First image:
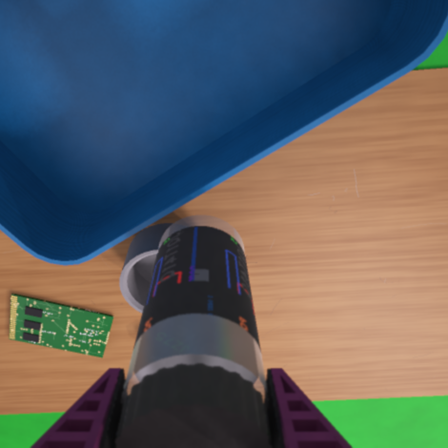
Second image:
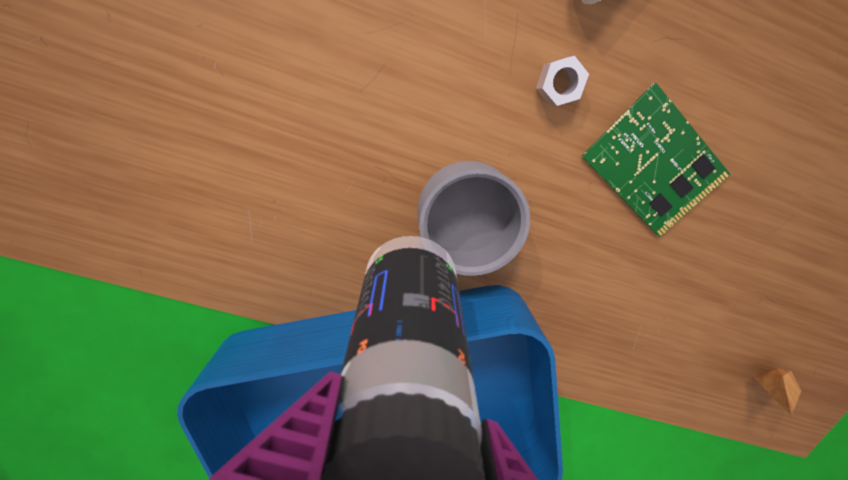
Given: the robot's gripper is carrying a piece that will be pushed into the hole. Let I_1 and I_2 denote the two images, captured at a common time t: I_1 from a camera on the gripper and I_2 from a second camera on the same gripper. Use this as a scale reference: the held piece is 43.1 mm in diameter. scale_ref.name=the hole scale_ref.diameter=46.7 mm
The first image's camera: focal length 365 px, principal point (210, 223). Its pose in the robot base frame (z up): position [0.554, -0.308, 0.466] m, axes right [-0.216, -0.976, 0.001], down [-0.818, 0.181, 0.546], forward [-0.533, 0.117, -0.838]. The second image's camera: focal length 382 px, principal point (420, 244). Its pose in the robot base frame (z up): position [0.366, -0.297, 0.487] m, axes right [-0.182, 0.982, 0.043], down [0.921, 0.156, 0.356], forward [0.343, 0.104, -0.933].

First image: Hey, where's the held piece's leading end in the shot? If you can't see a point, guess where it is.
(201, 251)
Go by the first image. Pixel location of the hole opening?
(166, 287)
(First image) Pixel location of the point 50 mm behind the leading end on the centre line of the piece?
(198, 318)
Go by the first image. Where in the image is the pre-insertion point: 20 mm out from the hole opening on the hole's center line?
(163, 313)
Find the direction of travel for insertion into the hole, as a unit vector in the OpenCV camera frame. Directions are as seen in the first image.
[0.00, -0.55, 0.84]
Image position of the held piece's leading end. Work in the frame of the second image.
(411, 274)
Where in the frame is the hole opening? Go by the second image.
(475, 225)
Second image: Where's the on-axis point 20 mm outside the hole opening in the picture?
(483, 239)
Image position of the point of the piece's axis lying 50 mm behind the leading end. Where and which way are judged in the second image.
(408, 344)
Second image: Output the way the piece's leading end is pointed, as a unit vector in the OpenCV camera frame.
[0.00, -0.45, 0.89]
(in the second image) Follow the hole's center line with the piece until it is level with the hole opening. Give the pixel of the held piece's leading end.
(410, 267)
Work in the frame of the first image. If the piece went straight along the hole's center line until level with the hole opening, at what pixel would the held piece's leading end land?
(201, 241)
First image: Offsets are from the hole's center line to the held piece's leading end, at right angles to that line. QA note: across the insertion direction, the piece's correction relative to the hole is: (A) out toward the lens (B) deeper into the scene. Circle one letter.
B
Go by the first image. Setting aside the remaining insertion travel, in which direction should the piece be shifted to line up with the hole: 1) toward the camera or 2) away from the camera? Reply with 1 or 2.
2
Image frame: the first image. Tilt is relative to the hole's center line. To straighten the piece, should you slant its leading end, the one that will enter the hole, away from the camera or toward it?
toward
